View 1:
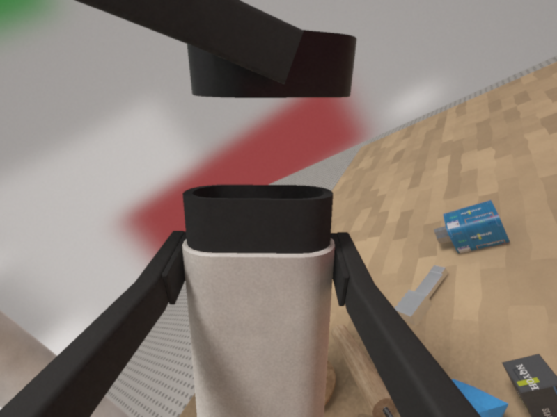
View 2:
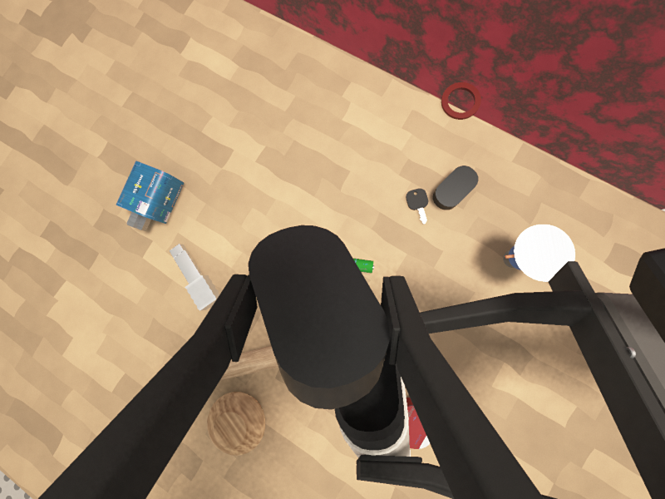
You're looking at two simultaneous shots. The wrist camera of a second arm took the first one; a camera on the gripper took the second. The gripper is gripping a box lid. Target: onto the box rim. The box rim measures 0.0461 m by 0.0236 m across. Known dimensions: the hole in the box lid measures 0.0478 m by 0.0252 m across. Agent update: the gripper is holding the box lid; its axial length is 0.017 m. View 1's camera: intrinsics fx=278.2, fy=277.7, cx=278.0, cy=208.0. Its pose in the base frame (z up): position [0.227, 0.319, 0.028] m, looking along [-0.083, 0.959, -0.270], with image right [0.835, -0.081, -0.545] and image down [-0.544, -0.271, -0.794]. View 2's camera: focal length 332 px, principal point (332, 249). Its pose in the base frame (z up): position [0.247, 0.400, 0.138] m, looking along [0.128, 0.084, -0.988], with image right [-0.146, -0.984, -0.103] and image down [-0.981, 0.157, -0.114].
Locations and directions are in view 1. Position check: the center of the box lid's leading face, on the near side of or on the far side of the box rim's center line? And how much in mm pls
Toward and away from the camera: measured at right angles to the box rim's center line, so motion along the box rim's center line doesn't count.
far side, 12.1 mm

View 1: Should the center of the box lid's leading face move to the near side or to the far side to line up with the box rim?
near side

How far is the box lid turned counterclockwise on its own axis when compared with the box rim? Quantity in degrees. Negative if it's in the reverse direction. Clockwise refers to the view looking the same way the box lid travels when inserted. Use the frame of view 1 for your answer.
23.8

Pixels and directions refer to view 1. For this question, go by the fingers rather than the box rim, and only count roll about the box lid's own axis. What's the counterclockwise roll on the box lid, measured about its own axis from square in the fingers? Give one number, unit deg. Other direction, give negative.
23.8

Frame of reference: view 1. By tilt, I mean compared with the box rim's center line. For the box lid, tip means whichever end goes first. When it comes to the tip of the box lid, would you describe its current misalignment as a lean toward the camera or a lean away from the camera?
Away

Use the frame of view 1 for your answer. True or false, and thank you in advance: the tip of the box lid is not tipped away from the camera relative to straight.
False

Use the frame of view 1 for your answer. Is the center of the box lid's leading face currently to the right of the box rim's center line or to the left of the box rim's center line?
right

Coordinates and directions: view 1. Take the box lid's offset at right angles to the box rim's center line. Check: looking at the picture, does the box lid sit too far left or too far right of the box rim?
Too far right

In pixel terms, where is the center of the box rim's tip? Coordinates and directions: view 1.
(258, 191)

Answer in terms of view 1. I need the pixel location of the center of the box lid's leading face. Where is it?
(274, 95)

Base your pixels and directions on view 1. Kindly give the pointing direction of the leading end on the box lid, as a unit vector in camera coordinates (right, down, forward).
[-0.02, 0.91, 0.42]

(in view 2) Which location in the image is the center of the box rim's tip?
(366, 369)

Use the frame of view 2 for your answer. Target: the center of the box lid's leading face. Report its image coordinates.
(316, 321)

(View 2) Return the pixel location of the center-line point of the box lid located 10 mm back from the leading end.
(314, 304)

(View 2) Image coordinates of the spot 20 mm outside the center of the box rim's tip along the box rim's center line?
(360, 346)

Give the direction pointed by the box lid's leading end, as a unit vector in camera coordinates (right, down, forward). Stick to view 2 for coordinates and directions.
[0.01, 0.65, 0.76]

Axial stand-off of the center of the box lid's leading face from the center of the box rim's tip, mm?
29.9 mm

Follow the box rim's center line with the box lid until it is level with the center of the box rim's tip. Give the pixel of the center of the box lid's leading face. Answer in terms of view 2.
(333, 358)

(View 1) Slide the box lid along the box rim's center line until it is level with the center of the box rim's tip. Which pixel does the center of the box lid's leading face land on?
(274, 184)

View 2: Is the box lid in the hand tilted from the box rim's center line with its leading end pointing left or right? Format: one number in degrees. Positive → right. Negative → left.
-9.4
